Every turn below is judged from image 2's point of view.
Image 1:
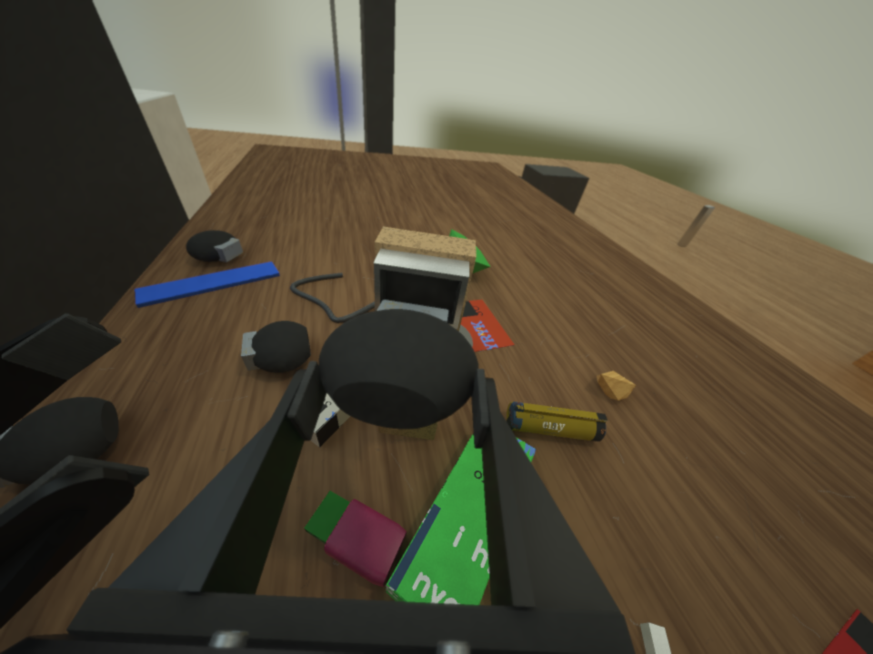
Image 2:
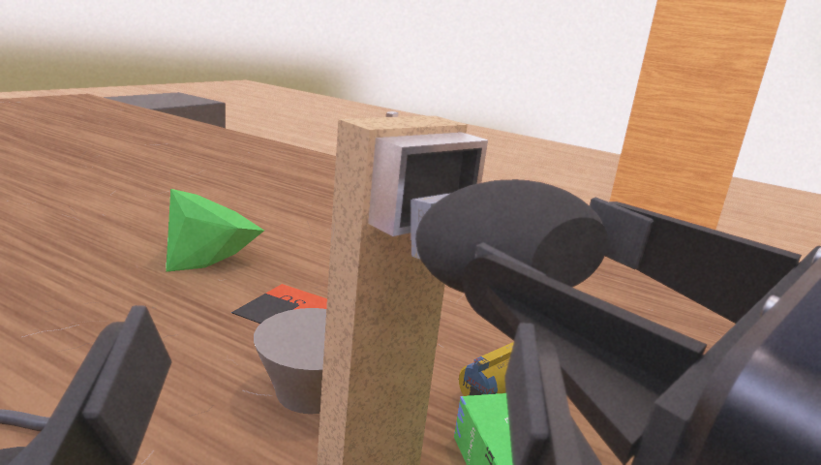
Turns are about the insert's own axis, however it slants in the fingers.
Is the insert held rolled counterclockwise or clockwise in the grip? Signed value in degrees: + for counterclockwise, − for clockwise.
-4.6
